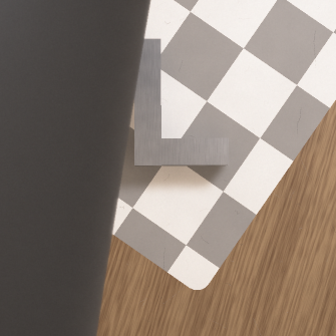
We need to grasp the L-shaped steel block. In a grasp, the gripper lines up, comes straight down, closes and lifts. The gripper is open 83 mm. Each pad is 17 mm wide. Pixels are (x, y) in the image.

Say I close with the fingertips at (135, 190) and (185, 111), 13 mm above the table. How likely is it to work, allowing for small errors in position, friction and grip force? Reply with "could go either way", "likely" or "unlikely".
could go either way
